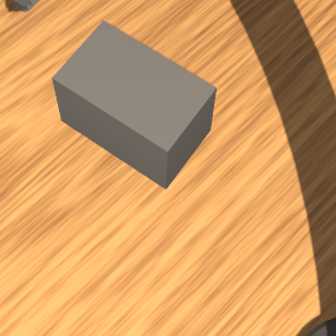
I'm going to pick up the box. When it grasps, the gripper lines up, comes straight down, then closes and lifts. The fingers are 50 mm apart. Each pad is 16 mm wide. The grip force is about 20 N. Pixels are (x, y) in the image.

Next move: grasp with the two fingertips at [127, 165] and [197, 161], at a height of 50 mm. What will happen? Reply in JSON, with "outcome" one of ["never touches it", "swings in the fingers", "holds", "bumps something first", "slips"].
{"outcome": "slips"}
